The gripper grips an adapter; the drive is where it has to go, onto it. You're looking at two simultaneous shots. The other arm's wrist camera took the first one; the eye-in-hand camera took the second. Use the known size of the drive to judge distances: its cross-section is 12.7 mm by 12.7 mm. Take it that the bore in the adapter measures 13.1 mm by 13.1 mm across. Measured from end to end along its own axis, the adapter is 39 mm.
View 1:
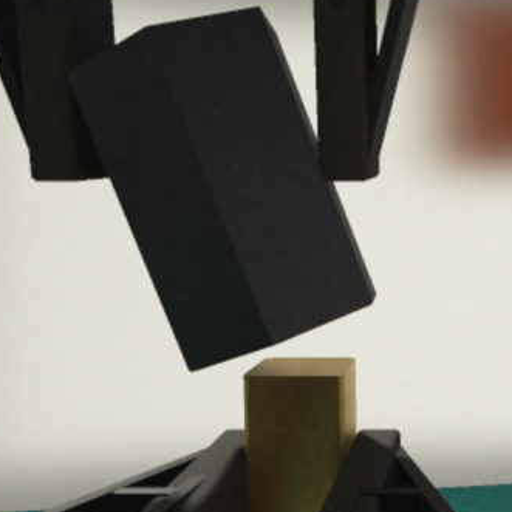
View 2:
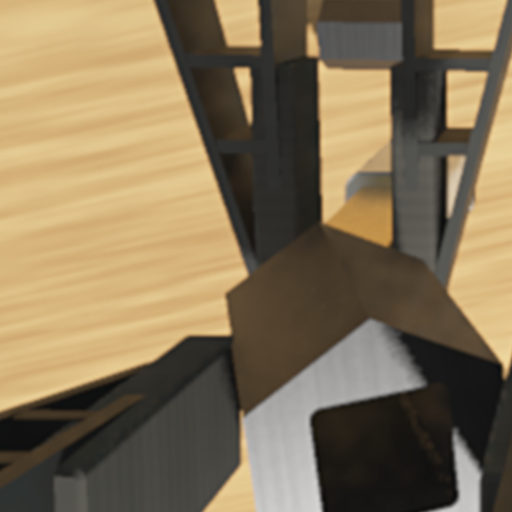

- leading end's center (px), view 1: x=289, y=332
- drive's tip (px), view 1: x=302, y=366
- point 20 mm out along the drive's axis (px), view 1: x=298, y=215
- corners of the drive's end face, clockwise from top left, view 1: x=241, y=376, x=265, y=357, x=356, y=357, x=342, y=376
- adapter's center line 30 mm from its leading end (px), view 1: x=204, y=116
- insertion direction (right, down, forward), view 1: [0.00, 0.99, 0.11]
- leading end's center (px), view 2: x=333, y=328
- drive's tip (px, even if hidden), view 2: x=328, y=313
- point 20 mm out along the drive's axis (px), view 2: x=286, y=369
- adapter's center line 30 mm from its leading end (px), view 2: x=371, y=423
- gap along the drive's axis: 4.5 mm
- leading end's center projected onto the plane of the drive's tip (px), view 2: x=341, y=316
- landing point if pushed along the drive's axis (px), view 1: x=290, y=365

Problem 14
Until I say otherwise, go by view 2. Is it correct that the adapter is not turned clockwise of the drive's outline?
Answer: Yes

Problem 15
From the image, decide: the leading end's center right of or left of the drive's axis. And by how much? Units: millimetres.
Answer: right, 1.6 mm

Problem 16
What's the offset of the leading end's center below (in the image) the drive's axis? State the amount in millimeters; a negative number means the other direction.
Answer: +0.5

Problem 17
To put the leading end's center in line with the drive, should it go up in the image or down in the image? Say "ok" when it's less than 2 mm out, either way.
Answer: ok

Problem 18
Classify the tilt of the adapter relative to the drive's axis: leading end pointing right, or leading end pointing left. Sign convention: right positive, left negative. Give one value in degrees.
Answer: -20

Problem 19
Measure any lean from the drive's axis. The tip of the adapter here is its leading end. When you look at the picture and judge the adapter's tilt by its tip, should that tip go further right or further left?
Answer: The tip should go further right.
